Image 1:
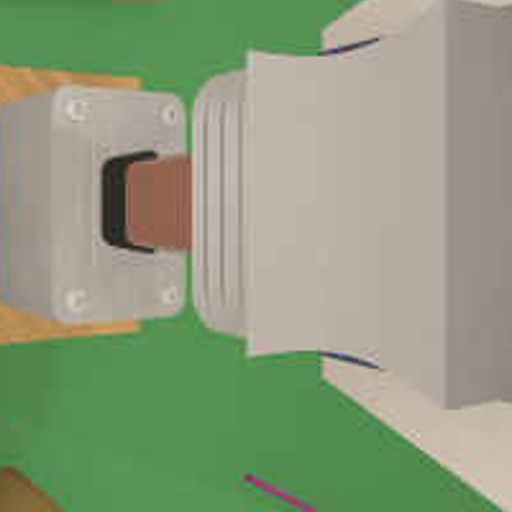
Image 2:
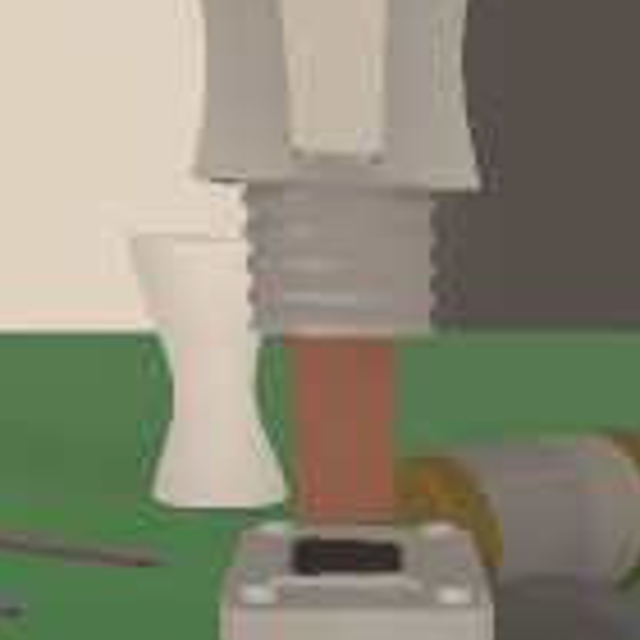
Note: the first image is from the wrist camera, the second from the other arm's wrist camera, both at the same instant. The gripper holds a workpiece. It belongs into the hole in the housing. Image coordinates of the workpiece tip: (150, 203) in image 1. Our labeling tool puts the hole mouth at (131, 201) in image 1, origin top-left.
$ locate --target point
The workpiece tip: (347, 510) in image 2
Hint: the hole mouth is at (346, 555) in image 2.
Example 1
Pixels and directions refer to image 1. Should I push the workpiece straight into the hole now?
Yes. It's lined up and straight, so guide it straight in.
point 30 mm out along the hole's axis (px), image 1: (234, 201)
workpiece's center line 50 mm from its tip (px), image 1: (374, 203)
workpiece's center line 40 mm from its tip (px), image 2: (340, 203)
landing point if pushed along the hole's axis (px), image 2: (348, 555)
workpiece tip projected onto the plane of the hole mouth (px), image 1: (130, 203)
